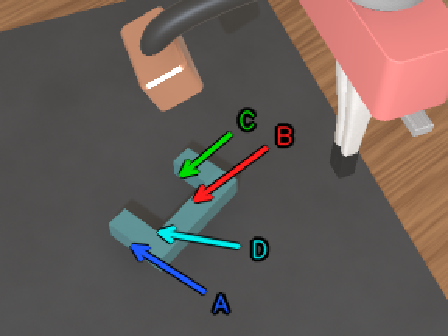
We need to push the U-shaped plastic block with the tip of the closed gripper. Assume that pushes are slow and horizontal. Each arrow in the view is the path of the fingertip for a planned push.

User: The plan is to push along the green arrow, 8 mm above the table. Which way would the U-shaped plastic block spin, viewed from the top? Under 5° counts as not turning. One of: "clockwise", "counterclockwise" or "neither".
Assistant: counterclockwise
